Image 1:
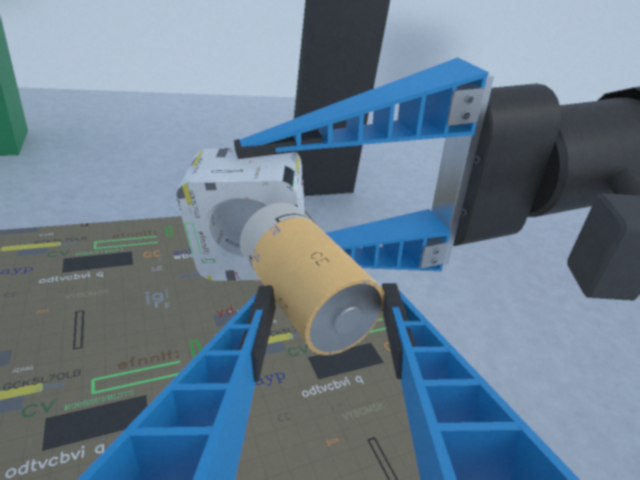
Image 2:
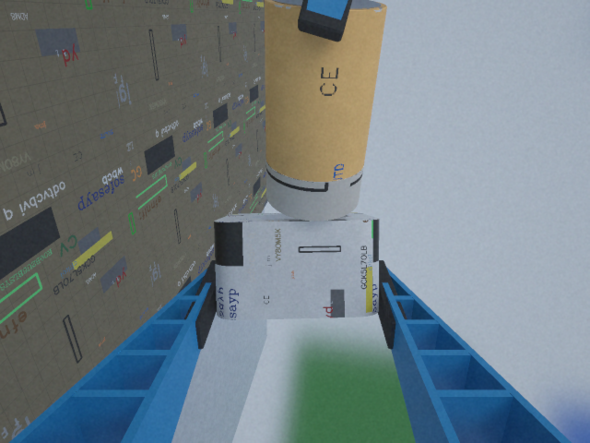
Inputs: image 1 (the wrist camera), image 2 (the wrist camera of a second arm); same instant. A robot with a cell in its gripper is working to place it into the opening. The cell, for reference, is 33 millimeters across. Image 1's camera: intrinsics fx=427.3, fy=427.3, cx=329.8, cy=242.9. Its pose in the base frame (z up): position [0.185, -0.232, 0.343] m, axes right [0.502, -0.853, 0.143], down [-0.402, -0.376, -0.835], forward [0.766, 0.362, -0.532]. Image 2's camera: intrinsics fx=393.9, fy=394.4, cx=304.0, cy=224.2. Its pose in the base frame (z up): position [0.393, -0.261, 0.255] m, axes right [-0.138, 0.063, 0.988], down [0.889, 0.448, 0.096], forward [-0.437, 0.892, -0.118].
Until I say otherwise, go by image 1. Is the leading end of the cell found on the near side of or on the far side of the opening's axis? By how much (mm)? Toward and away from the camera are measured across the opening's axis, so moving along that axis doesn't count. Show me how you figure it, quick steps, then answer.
Image 1: tip at (274, 235), opening at (245, 232)
Image 2: tip at (312, 195), opening at (300, 216)
Let g be the gap along the axis, d the offset away from image 1's camera, and s the offset to the right in image 1
s ≈ 13.5 mm
In image 1 it looks -1.9 mm out along the axis: 0.62 g + 0.79 d - 0.04 s = -1.9
In image 2 it looks 7.3 mm out along the axis: 1.0 g + 0.02 d - 0.06 s = 7.3
Solving: g = 8.3 mm, d = -8.2 mm
=> 8.2 mm to the near side

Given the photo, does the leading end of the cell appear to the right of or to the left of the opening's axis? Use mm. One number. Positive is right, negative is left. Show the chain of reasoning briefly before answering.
Tip at (274, 235), opening at (245, 232)
Gap along the axis ≈ 8.2 mm
Pushed straight in, it lands at (276, 224)
Its miss has a component of 29.1 px right
Scale that way ≈ 2.16 px/mm
Offset = 29.1 / 2.16 = 13.5 mm
=> 13.5

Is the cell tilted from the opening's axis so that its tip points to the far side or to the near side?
far side

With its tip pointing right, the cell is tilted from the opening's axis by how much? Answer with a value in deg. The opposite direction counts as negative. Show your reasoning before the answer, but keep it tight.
Tip at (274, 235)
50 mm back along its center line: (331, 300)
If it were straight, that would be at (260, 319)
The difference has a component of 64.9 px right
At about 2.73 px/mm, that's 64.9 / 2.73 = 23.8 mm
Its rear end leans asin(23.8 / 50) = 28° that way, so its tip points left
=> -28
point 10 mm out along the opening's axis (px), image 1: (241, 245)
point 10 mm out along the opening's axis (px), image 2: (300, 191)
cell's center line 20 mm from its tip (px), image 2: (316, 143)
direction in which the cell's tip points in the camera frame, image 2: [-0.05, 0.82, 0.57]
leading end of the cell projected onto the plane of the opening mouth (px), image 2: (312, 218)
